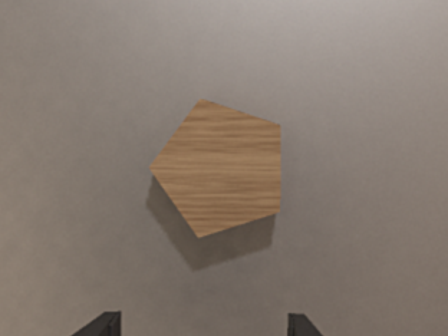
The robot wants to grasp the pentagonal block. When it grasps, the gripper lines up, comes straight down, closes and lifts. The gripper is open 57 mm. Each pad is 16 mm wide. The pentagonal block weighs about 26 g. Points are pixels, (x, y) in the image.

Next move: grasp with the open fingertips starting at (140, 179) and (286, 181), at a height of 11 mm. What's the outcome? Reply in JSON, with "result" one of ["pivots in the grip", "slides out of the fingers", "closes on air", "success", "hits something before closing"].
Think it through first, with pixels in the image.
Way in: clear.
The fingers overlap it by 13 mm from their tips.
Width at the pads: 49 mm
Once gripped, the pads press on it head-on.
Weight: about 26 g
Center of mass: (222, 165), 6 mm horizontally from the middle of where it's gripped
The pads can hold that.
Answer: {"result": "success"}
